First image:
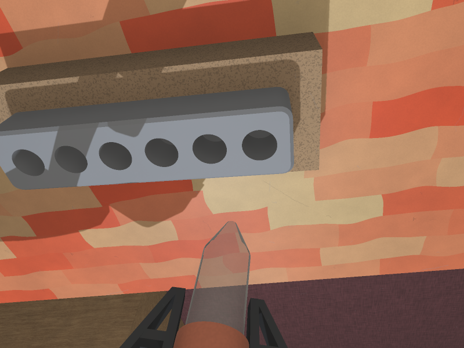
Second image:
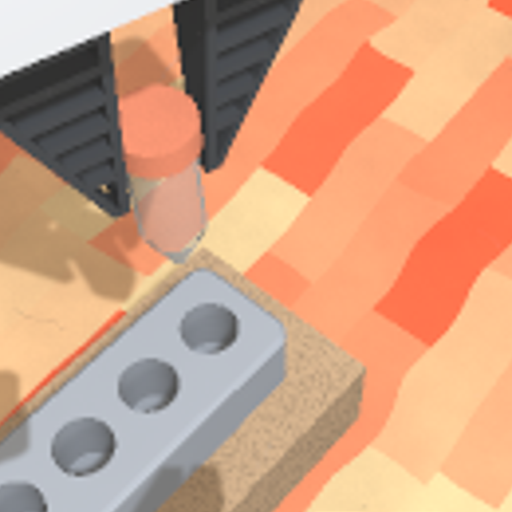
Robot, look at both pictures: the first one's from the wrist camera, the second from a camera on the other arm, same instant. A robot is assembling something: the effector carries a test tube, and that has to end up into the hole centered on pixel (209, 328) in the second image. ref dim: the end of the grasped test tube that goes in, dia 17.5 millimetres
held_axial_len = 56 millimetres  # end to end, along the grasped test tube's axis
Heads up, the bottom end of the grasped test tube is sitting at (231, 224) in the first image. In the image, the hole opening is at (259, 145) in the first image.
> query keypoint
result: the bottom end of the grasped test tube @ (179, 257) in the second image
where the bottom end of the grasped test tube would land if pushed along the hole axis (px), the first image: (238, 152)

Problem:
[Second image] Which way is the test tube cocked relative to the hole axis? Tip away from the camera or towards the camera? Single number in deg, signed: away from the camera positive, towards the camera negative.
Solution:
1
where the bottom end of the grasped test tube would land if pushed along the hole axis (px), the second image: (192, 358)

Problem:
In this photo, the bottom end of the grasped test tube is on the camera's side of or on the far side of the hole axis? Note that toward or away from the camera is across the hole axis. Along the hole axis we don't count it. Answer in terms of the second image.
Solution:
camera's side

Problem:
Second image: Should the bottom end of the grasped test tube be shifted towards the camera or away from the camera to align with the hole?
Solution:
away
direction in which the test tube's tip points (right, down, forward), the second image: [-0.01, 0.53, 0.85]
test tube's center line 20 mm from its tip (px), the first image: (225, 264)
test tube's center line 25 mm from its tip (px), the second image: (168, 202)
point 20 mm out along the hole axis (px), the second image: (206, 294)
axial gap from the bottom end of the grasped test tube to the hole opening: 55 mm
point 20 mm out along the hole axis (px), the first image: (259, 167)

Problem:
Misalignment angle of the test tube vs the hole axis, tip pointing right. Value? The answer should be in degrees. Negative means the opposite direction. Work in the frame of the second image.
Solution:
2

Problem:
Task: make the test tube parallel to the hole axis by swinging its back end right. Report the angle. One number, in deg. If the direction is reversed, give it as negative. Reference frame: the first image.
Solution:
2

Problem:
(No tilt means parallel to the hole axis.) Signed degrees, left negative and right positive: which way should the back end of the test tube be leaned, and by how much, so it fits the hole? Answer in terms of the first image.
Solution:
+2°
